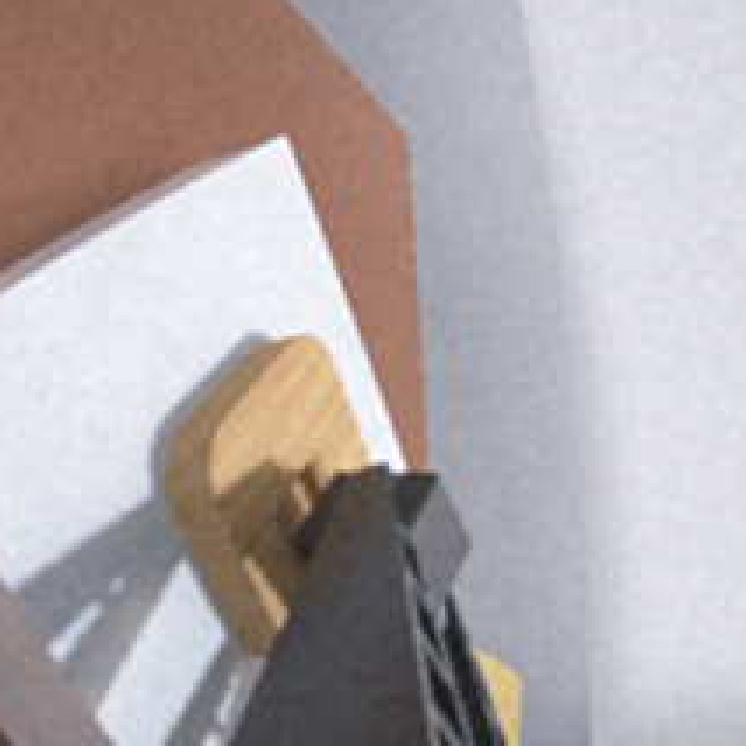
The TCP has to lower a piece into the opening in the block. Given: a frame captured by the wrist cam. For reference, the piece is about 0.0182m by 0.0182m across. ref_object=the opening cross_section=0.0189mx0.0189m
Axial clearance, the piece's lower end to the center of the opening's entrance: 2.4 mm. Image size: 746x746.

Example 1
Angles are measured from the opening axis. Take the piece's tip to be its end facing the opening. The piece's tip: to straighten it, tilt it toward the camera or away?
Toward, by 11°.

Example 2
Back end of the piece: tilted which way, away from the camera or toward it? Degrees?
Toward the camera, 11°

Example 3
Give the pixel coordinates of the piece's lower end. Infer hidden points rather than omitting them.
(332, 539)

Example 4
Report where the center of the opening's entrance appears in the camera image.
(315, 529)

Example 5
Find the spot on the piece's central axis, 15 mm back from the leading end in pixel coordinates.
(398, 544)

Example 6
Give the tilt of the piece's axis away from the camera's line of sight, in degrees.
51

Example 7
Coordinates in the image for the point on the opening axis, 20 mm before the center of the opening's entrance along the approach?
(415, 520)

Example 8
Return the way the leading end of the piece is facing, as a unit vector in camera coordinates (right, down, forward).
[-0.80, -0.02, 0.60]

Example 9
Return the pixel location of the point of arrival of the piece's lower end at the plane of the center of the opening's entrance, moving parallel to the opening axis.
(320, 539)

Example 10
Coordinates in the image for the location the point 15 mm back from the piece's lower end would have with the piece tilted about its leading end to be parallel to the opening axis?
(405, 533)
